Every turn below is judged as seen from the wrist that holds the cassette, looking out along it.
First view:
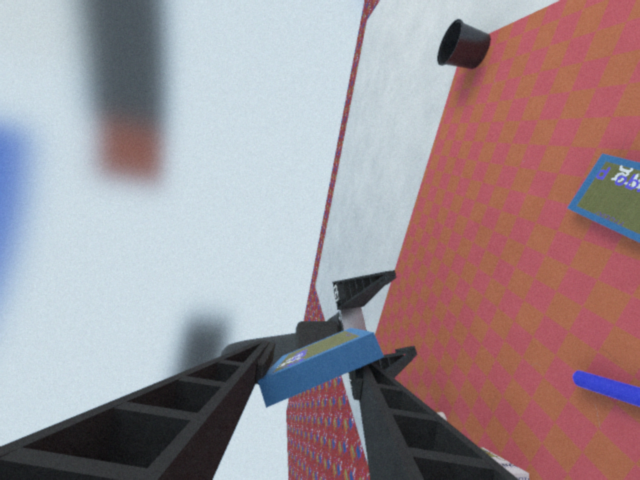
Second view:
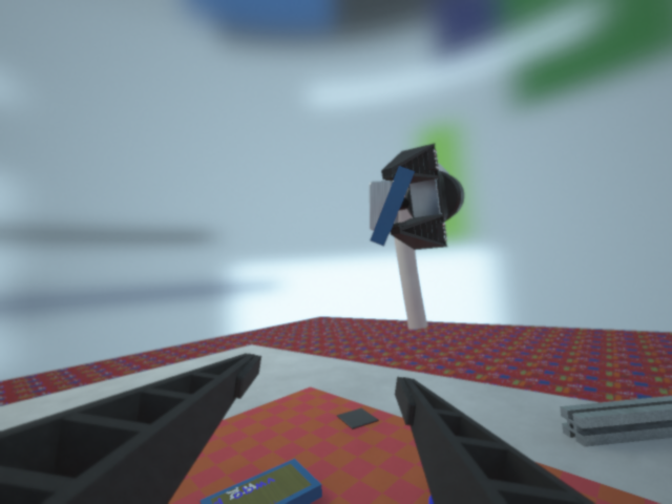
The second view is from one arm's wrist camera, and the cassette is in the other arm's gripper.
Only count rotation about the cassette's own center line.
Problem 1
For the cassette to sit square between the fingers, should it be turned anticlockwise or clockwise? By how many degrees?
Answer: 30 deg clockwise
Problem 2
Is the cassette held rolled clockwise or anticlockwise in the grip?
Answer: Anticlockwise
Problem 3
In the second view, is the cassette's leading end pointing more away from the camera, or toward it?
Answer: Toward
